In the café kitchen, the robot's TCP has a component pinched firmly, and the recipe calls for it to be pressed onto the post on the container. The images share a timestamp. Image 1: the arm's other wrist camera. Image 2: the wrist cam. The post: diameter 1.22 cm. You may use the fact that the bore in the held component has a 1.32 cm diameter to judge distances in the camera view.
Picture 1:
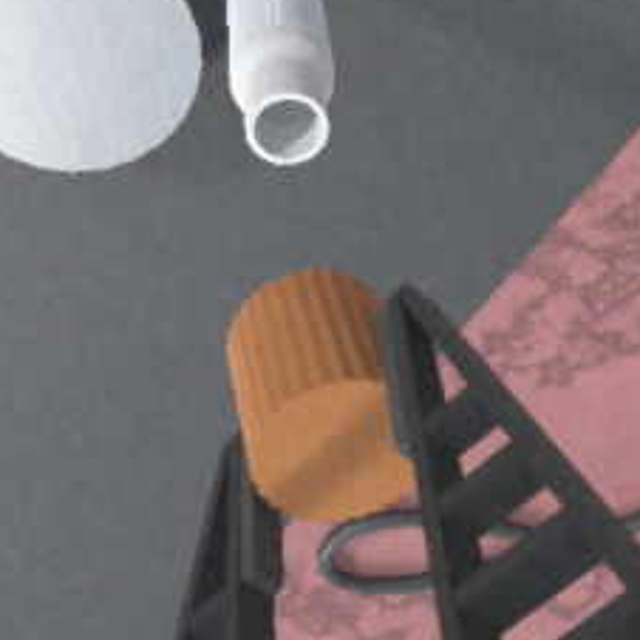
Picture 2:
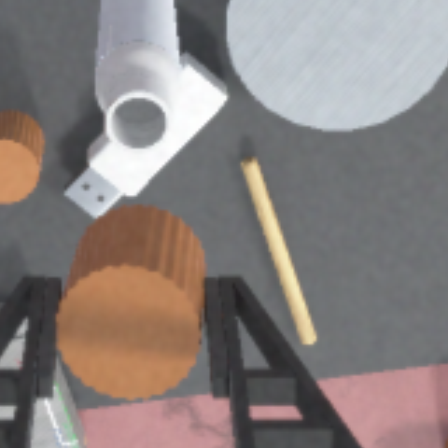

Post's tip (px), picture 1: [287, 129]
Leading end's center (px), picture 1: [308, 337]
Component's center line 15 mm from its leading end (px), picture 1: [337, 434]
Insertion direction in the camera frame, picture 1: [-0.03, -0.46, 0.89]
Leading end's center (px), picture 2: [140, 265]
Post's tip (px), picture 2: [138, 123]
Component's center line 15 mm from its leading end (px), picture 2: [129, 322]
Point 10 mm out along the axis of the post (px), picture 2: [138, 149]
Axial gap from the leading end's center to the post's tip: 45 mm
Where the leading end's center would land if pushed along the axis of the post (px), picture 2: [138, 123]
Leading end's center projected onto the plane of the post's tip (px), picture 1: [287, 129]
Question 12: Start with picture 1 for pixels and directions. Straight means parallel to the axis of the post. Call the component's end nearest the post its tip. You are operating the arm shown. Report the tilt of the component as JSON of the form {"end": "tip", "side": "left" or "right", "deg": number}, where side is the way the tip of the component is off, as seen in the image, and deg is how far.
{"end": "tip", "side": "left", "deg": 7.2}
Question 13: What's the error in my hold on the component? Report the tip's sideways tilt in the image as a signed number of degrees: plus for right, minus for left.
-7.2°
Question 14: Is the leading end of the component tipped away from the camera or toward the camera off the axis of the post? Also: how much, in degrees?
Away, 0.4 degrees
